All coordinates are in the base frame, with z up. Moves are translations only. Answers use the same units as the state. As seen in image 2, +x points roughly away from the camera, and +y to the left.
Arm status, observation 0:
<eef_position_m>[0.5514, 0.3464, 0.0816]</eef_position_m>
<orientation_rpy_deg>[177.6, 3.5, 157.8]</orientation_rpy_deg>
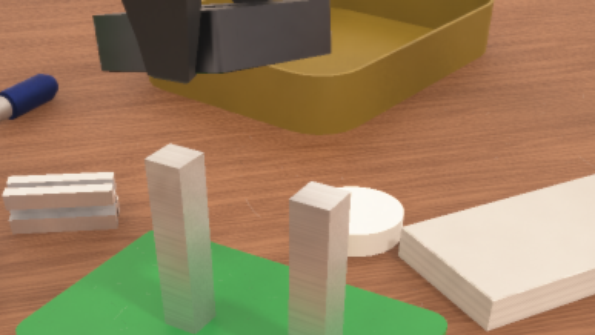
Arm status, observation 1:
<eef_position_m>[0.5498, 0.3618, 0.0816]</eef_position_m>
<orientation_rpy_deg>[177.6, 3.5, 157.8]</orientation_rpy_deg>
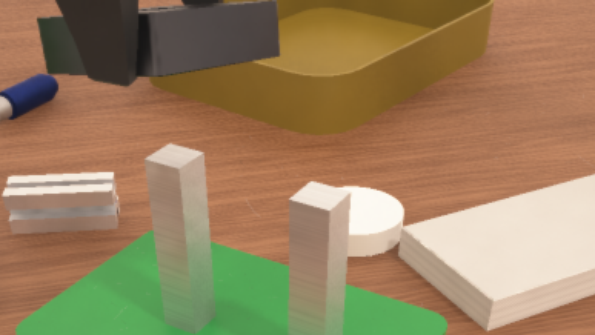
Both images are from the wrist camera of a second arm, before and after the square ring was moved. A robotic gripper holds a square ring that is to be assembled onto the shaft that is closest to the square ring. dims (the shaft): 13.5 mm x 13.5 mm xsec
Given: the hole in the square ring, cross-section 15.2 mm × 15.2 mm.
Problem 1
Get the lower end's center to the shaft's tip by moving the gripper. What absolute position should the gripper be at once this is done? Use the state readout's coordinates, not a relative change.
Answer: [0.5498, 0.3618, 0.0537]
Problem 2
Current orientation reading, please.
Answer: [177.6, 3.5, 157.8]
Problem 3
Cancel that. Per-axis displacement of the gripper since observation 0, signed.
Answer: [-0.0016, 0.0154, 0.0000]
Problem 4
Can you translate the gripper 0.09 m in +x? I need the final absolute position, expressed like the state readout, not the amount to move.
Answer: [0.6398, 0.3618, 0.0816]
